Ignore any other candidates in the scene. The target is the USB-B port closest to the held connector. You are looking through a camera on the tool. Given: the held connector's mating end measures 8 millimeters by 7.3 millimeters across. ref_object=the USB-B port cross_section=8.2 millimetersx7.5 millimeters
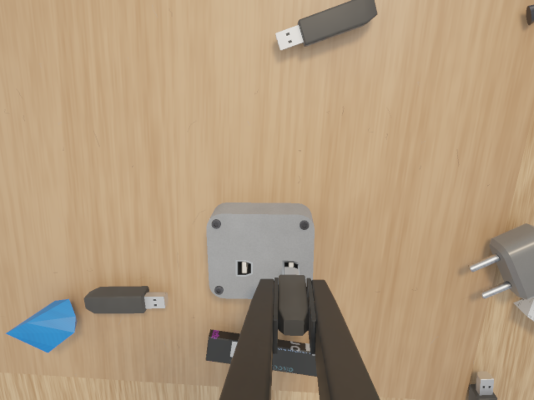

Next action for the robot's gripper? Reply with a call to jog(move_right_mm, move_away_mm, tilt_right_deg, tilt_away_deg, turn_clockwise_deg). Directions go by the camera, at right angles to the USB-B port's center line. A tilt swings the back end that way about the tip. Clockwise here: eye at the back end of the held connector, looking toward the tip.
jog(0.0, -0.1, 0, 0, 0)

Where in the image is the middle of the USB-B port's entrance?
(291, 269)

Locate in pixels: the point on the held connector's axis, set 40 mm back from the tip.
(293, 316)

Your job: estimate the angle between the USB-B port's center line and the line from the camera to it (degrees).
26.8 degrees

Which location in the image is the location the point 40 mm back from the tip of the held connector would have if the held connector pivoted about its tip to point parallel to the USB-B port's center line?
(293, 316)

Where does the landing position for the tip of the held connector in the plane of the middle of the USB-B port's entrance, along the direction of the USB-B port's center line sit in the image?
(291, 269)

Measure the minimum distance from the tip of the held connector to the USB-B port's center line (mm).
0.1 mm
